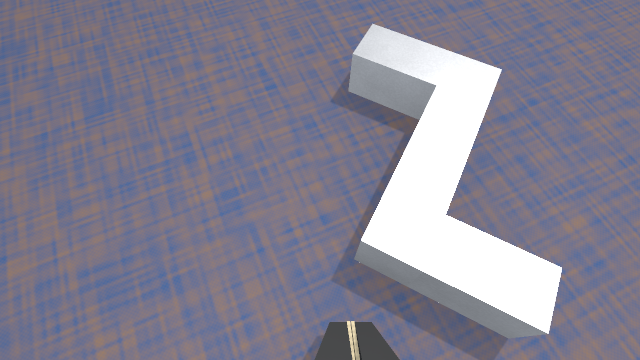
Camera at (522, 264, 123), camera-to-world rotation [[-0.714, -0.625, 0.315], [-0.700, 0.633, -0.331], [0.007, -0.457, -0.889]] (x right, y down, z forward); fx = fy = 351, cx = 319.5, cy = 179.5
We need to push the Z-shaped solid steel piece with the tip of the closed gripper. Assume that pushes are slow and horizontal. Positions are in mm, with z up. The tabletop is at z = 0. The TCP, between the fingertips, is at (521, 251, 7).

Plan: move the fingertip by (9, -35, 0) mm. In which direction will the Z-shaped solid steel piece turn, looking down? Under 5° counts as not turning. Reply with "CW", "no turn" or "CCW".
no turn
